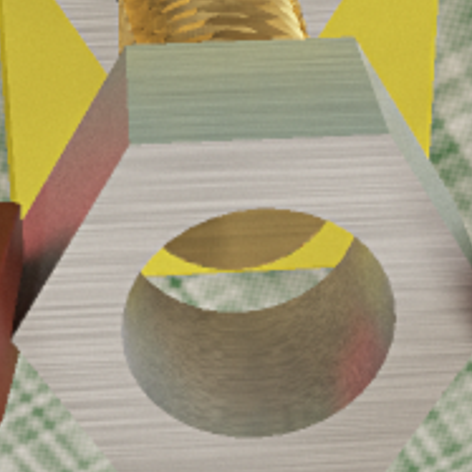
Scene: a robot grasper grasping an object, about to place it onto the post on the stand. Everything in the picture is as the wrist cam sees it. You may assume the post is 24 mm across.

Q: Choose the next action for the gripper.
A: It's lined up and straight, so slide it straight on.
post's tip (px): (236, 181)
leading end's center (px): (240, 210)
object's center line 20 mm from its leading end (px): (259, 324)
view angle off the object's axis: 31°
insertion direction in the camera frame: [-0.09, -0.42, 0.90]
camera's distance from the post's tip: 16.2 cm
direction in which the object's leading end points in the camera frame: [-0.09, -0.42, 0.90]
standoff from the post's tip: 5.8 mm
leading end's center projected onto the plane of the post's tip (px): (235, 182)
